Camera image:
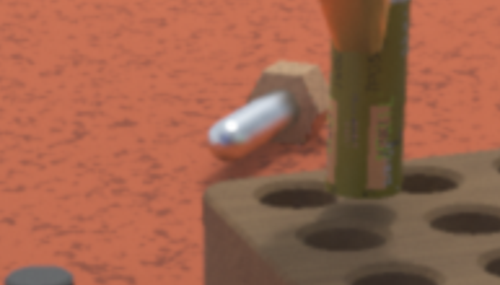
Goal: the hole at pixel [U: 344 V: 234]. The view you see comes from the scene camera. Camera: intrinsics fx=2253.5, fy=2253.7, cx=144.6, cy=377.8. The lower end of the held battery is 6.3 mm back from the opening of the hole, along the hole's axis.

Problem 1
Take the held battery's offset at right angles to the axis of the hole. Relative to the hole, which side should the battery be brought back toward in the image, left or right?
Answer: Left

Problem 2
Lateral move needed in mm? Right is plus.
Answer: -5 mm

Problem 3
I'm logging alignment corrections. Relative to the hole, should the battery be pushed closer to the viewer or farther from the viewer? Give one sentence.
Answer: It should be pushed closer to the viewer.

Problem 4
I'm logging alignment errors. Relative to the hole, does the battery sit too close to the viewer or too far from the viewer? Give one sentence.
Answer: It sits too far from the viewer.
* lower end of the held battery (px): (363, 189)
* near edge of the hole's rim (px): (343, 249)
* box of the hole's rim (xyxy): [302, 221, 385, 249]
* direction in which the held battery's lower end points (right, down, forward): [-0.01, 0.93, 0.37]
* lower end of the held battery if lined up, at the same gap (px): (344, 212)
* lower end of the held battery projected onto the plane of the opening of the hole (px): (363, 210)
